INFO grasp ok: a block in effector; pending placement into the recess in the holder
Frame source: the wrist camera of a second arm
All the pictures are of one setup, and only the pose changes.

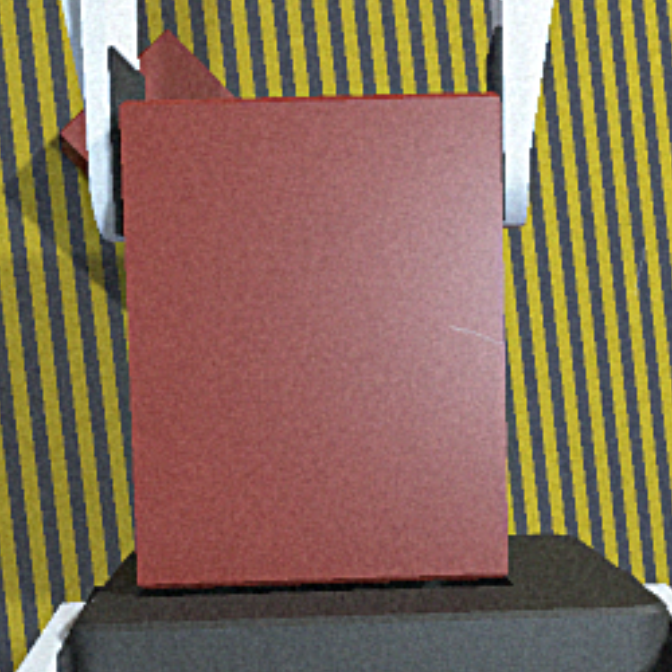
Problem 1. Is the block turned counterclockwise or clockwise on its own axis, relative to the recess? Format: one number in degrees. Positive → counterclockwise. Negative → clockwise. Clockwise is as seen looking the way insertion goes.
0
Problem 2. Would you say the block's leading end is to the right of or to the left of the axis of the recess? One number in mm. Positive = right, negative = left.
0.0
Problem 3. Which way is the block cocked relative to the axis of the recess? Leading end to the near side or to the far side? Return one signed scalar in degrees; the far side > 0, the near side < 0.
0
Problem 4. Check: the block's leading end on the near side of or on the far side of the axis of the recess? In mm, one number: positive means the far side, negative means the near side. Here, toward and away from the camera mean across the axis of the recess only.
-0.2
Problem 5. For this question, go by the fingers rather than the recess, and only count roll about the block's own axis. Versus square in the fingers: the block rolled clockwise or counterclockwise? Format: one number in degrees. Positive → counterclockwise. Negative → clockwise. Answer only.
5
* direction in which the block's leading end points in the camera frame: [0.03, 1.00, 0.06]

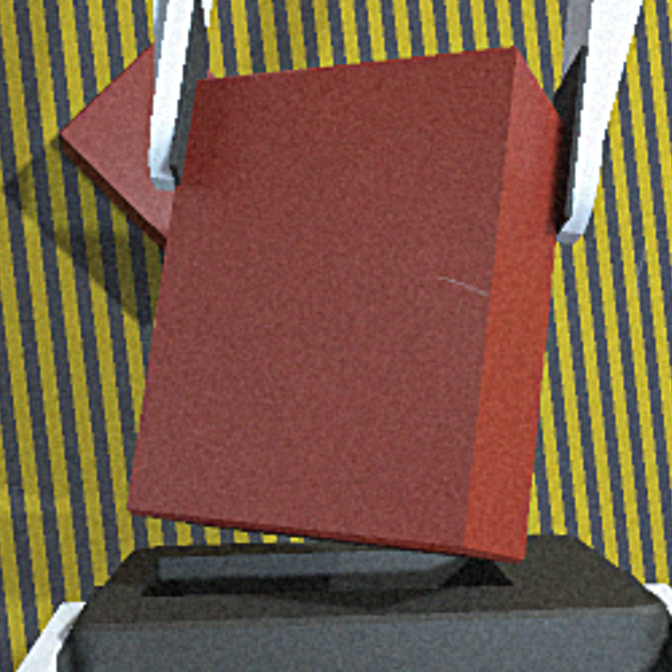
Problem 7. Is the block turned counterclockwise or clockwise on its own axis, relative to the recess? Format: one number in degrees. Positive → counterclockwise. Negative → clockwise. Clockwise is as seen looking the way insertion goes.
-28
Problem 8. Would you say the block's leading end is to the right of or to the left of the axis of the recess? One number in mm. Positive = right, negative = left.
0.4
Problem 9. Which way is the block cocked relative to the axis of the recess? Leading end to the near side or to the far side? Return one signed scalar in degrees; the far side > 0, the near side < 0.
-12
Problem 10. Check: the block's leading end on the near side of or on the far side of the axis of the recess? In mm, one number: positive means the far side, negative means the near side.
-7.5
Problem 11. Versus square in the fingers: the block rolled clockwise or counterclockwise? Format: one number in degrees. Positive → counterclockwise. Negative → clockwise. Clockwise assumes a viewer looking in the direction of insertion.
-28
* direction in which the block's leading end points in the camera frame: [-0.13, 0.98, -0.14]

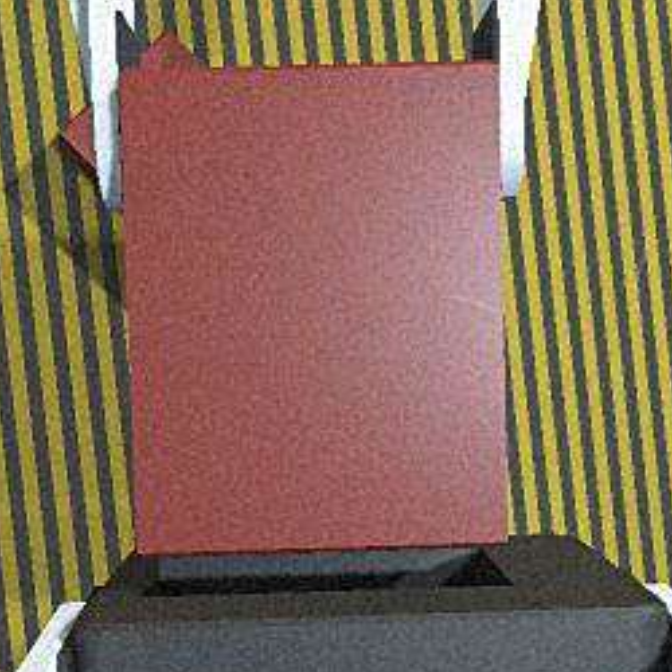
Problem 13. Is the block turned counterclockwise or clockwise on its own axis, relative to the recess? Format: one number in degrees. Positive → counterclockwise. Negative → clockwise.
0
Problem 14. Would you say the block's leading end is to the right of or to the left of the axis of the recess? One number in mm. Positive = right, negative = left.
0.0
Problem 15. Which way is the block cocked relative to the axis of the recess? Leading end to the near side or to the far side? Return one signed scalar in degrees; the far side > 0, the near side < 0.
0
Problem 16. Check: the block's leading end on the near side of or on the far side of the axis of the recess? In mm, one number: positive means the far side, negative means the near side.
0.0
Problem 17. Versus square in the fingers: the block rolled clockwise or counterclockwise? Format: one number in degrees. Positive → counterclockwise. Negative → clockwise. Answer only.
0
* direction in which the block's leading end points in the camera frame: [0.03, 1.00, 0.06]

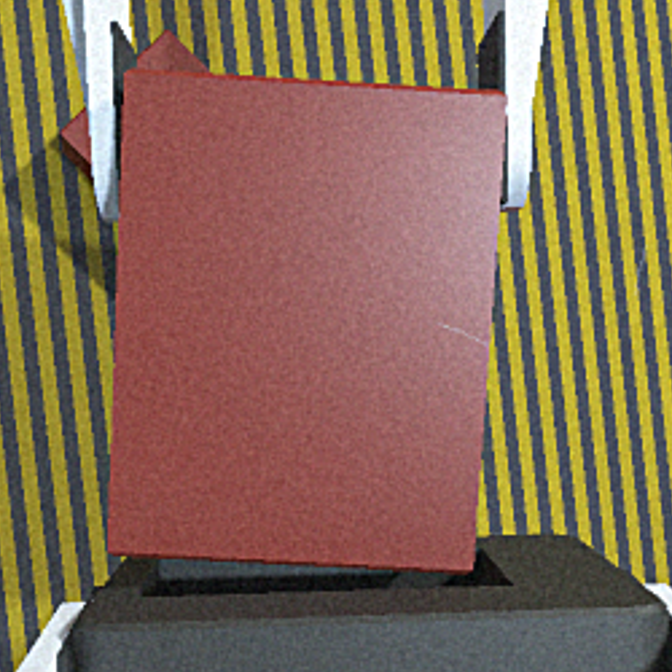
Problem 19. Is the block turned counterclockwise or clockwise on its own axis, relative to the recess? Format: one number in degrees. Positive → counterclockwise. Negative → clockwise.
0
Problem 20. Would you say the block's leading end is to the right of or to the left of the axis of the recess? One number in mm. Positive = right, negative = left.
-4.7
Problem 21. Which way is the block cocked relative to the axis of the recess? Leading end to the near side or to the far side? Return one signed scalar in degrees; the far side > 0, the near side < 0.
3
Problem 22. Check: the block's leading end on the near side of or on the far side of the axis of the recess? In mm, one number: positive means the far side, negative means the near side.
2.0
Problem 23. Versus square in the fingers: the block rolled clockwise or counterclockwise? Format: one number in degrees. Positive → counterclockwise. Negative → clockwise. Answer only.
0
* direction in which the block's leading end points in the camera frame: [-0.06, 0.99, 0.11]

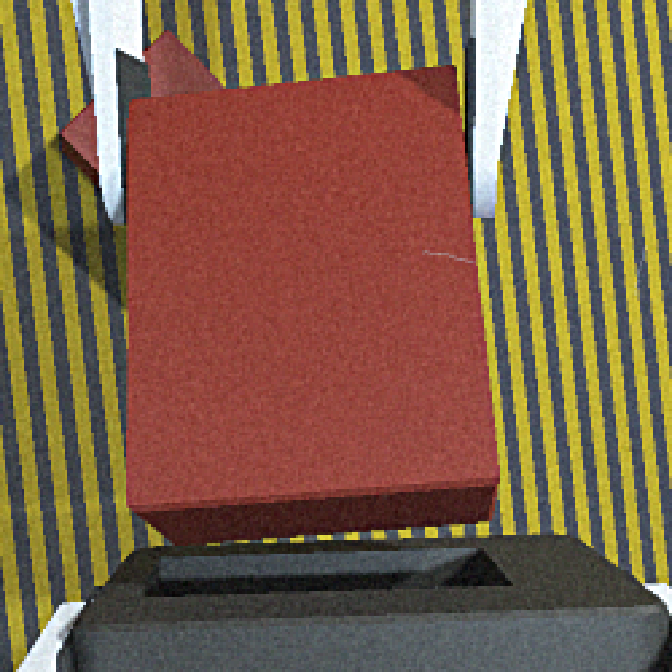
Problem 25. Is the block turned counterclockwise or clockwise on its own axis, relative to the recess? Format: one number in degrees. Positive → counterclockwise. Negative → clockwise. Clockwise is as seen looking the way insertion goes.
-6
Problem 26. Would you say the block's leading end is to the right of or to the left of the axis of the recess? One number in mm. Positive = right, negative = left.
0.1
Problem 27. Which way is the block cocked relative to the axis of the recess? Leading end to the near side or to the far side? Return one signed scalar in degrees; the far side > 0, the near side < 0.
-22
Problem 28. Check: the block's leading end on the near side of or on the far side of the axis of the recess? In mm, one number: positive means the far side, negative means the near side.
-3.1
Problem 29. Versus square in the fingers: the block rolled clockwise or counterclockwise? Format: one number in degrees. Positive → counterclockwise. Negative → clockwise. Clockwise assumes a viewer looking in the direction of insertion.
-1
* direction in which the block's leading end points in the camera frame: [0.05, 0.95, -0.32]
